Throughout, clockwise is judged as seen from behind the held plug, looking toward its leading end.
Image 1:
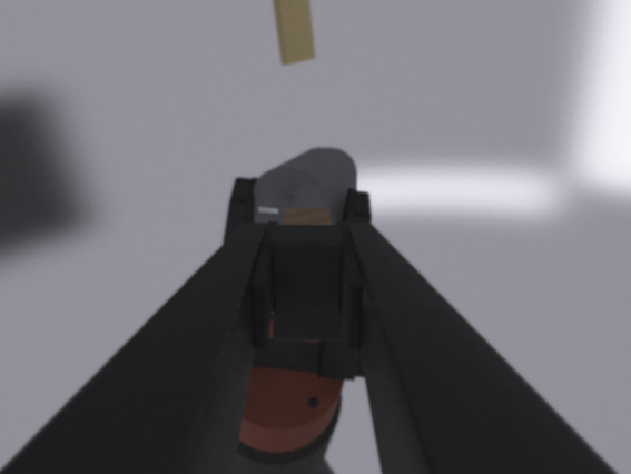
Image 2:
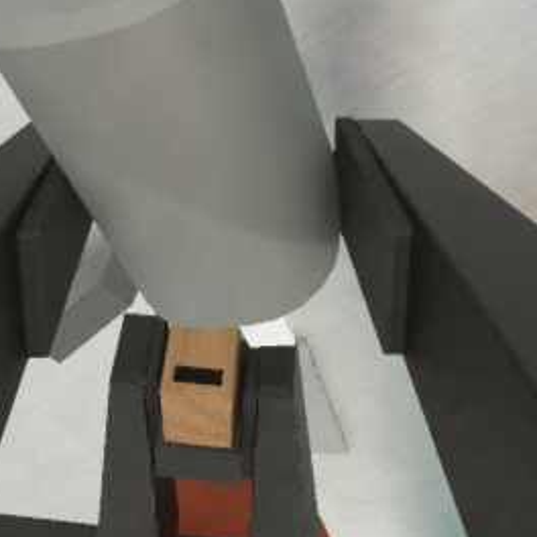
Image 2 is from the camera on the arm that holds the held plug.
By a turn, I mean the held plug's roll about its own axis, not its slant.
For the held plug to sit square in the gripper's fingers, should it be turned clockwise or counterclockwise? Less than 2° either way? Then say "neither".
counterclockwise
